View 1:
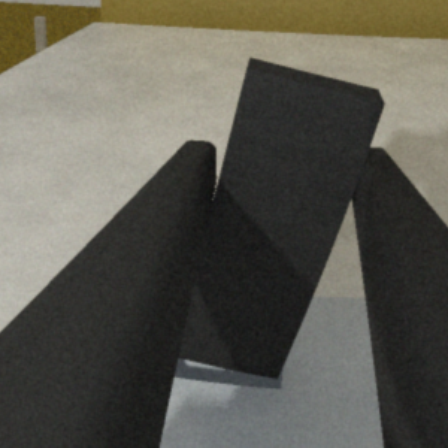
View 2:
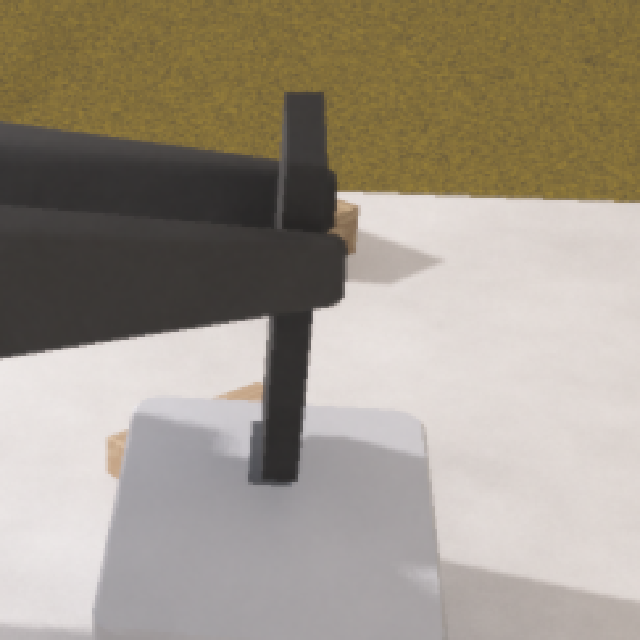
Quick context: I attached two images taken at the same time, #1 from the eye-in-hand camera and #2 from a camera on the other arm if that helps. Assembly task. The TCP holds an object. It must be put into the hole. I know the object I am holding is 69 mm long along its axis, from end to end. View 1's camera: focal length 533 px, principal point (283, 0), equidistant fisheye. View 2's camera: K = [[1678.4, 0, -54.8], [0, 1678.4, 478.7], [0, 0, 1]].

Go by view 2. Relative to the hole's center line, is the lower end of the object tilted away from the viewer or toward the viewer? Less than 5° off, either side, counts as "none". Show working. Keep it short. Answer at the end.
If it were straight, the object would be seen about 61° from end-on
It's seen about 48° from end-on
Its top leans 61 - 48 = 13° toward the viewer, so its lower end points away from the viewer
So: Away
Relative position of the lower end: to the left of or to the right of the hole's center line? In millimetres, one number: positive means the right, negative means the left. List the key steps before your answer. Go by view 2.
Lower end at (279, 441), hole at (271, 452)
Gap along the axis ≈ 2.6 mm
Pushed straight in, it lands at (278, 453)
Its miss has a component of 7.1 px to the right
Scale that way ≈ 5.34 px/mm
Offset = 7.1 / 5.34 = 1.3 mm
So: 1.3
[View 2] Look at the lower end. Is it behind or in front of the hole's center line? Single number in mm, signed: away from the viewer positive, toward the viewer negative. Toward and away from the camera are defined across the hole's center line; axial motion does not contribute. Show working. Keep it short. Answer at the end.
View 2: lower end at (279, 441), hole at (271, 452)
View 1: lower end at (227, 359), hole at (226, 370)
Let g be the gap along the axis, d the offset away from view 2's camera, and s the offset to the right in view 2
s ≈ 1.3 mm
In view 2 it looks 2.2 mm out along the axis: 0.87 g + 0.5 d = 2.2
In view 1 it looks 0.3 mm across the axis (right is positive): -0.98 d + 0.18 s = 0.3
Solving: g = 2.6 mm, d = -0.1 mm
So: -0.1
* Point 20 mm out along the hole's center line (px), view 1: (224, 308)
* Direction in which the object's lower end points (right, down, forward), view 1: [-0.25, 0.95, 0.18]
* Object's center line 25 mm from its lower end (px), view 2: (287, 338)
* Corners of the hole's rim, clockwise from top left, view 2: (251, 421), (293, 423), (292, 486), (247, 483)
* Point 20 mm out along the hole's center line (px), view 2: (278, 358)
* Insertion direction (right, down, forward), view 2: [0.03, 0.86, 0.51]
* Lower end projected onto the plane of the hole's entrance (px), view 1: (228, 366)
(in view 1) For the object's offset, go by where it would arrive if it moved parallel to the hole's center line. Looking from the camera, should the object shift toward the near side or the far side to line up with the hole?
Near side
